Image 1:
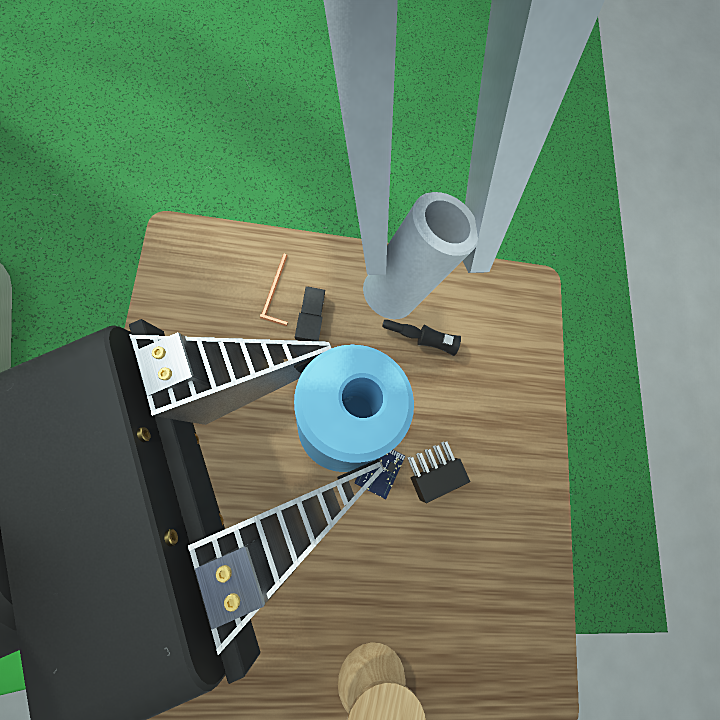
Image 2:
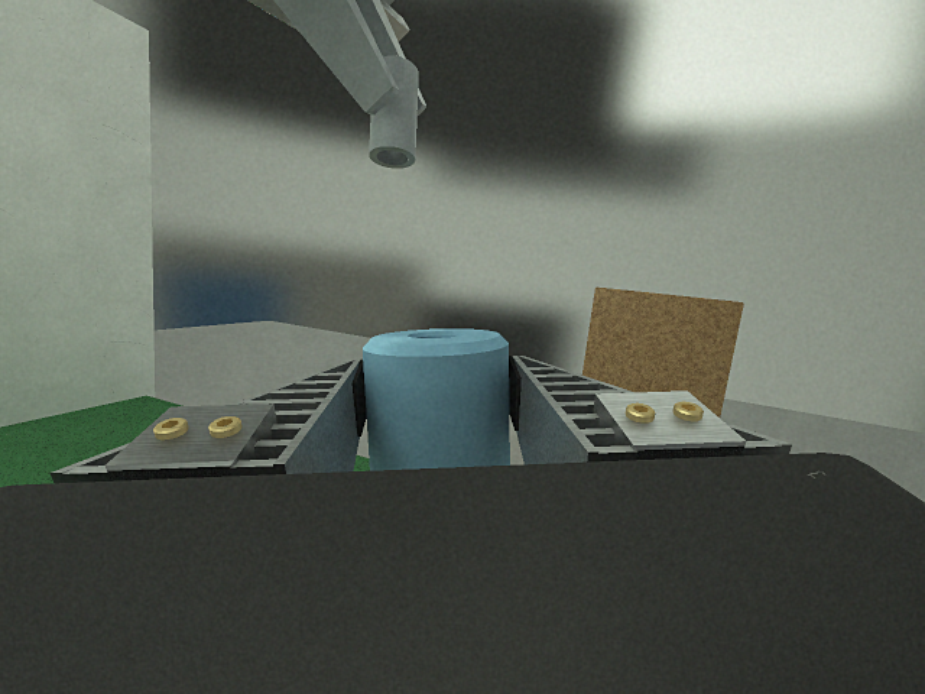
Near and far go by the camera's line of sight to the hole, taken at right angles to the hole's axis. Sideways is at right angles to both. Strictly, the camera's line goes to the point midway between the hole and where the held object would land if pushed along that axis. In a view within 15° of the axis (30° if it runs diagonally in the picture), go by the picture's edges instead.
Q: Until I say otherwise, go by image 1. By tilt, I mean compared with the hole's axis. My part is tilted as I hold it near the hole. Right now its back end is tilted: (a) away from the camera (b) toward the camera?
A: a

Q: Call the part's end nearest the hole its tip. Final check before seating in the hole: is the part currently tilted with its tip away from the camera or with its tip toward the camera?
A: It is tilted with its tip 5° toward the camera.

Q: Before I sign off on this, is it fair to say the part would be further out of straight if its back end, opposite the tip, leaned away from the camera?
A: Yes

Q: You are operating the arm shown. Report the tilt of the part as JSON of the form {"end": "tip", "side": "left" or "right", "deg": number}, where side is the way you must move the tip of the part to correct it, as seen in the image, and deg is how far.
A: {"end": "tip", "side": "right", "deg": 11}

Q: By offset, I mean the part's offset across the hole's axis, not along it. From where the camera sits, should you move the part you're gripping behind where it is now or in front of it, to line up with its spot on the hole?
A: In front

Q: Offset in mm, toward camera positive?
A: -10 mm

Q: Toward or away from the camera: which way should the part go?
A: Toward the camera

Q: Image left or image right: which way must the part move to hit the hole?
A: Image right
